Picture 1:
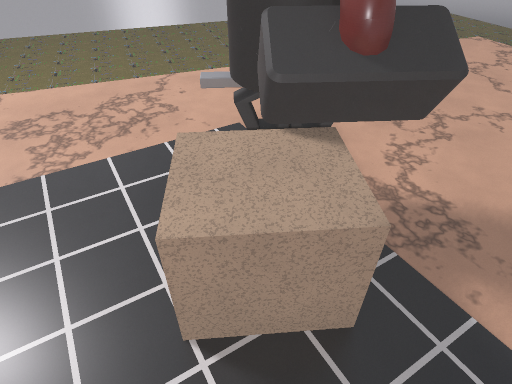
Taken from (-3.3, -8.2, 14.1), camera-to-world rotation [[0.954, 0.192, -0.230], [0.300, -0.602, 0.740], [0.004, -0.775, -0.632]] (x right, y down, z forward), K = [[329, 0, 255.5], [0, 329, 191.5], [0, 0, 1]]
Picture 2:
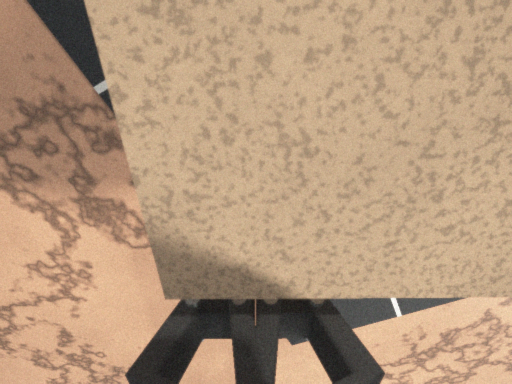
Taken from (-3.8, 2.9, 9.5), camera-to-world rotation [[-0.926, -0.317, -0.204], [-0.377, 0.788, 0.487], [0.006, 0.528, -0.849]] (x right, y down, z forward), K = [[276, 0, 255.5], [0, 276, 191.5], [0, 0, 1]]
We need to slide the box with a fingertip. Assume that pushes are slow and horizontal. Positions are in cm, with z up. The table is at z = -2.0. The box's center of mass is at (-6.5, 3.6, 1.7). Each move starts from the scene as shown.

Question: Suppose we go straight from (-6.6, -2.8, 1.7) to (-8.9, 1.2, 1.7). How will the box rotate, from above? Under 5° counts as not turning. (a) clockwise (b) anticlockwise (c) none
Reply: a

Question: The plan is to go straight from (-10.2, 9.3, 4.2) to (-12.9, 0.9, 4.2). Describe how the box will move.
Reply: It slides, and turns counterclockwise by about 35° (seen from above).
